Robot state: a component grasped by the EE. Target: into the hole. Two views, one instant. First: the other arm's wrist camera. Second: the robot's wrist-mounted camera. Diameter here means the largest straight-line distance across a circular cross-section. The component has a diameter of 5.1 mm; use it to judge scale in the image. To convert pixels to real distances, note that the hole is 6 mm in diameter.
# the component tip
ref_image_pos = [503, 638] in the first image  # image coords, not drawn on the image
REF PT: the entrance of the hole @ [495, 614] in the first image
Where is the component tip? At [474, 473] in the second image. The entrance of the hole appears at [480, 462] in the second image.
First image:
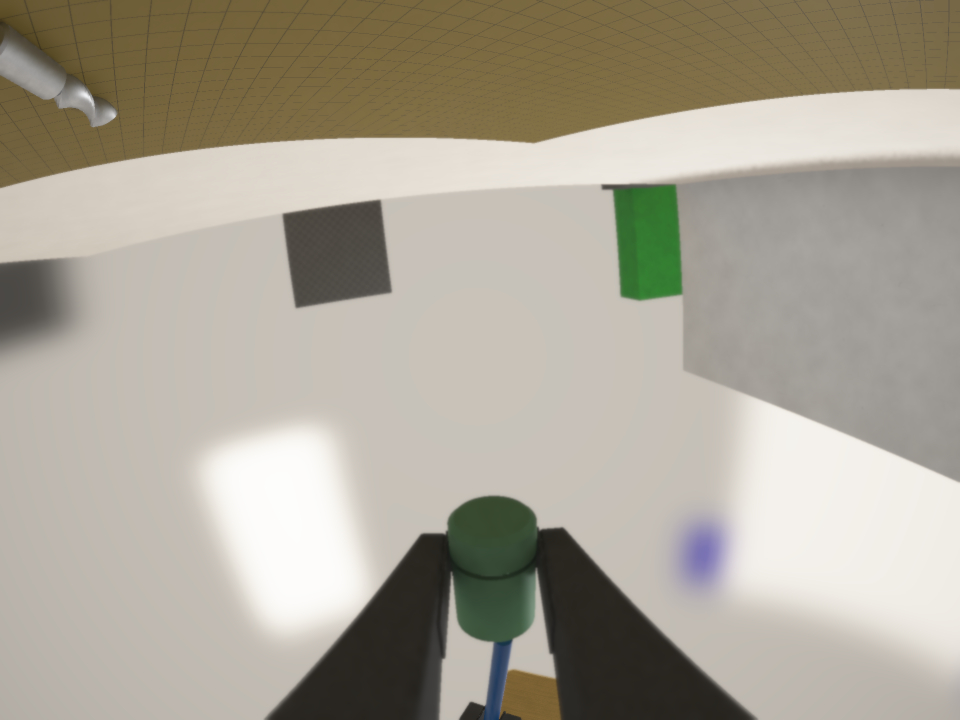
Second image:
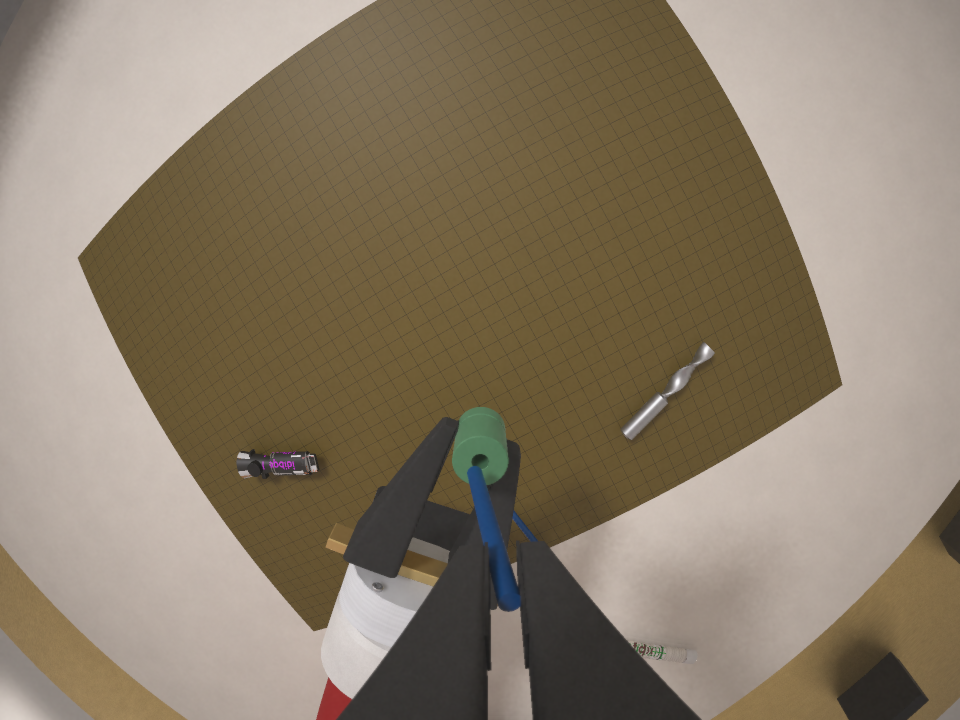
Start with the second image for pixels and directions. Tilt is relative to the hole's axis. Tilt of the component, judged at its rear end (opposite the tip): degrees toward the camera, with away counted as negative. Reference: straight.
4°
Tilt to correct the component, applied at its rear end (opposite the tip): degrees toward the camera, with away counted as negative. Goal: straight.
-4°
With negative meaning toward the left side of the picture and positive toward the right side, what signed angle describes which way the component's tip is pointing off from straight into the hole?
-7°
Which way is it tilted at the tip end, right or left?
left
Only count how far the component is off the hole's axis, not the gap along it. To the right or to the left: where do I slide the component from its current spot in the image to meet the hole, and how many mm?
To the right, 1.8 mm
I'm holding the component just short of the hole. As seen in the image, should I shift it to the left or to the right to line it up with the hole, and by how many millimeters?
To the right, 1.8 mm
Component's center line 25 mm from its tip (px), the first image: [496, 683]
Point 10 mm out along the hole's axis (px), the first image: [496, 639]
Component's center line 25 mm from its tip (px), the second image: [483, 507]
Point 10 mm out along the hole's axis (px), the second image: [479, 475]
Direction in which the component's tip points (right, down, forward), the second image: [-0.11, -0.17, 0.98]
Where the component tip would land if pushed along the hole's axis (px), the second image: [475, 461]
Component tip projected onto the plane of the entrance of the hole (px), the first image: [502, 615]
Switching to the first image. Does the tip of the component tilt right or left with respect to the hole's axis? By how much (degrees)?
5° right
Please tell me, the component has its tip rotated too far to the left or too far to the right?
Too far to the right.
